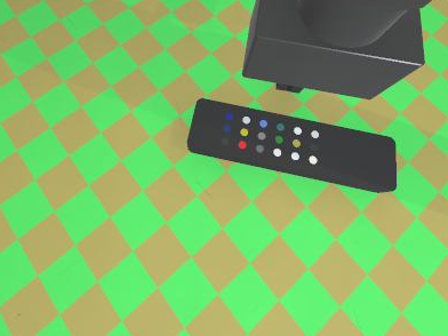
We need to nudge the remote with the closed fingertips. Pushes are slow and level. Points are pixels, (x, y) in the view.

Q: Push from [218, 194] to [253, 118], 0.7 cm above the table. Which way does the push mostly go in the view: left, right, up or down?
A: up

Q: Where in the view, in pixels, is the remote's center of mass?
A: [288, 144]

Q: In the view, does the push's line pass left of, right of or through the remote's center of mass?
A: Left of it

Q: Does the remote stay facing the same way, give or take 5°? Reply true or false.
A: false
